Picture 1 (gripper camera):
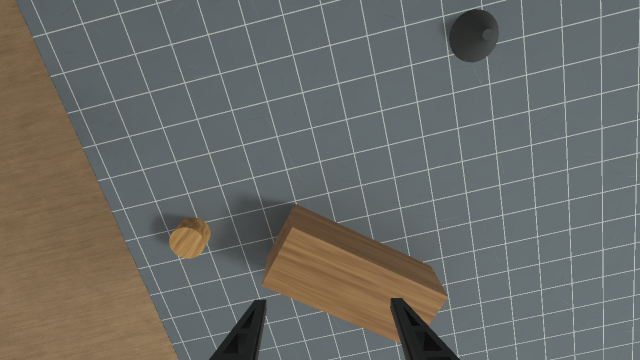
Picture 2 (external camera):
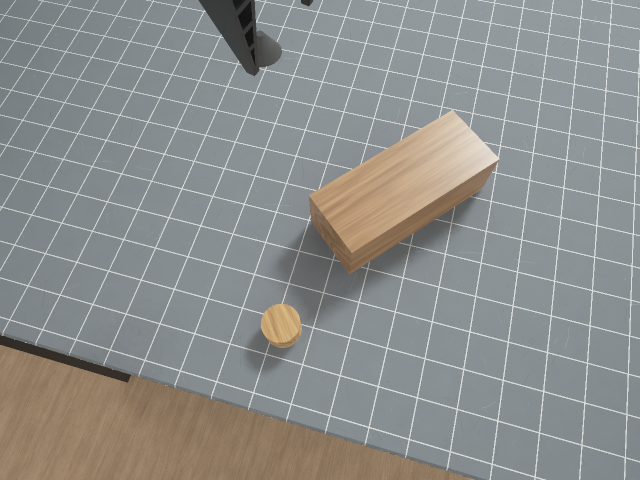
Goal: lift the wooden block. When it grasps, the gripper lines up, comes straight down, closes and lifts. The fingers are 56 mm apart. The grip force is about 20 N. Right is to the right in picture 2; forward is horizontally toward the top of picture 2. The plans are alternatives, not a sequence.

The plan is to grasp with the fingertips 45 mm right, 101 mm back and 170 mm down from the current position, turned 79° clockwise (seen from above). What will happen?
The fingers miss it, and close on air.

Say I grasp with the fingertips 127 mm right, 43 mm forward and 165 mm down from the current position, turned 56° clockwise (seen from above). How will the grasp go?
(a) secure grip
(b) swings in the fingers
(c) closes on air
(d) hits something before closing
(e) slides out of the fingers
e

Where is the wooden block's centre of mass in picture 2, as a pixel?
(401, 191)

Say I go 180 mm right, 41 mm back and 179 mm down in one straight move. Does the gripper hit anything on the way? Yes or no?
Yes
